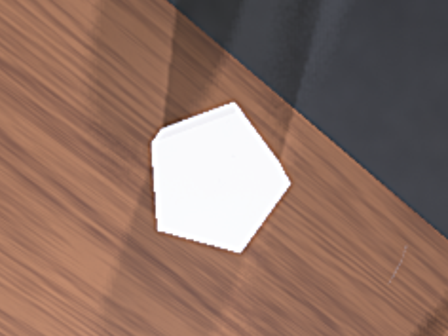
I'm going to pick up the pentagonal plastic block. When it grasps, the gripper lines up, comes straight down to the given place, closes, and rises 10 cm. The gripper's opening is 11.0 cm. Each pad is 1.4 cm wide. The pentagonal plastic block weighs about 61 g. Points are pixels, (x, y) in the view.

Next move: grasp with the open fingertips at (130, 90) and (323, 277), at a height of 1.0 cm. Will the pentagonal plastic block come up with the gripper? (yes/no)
yes
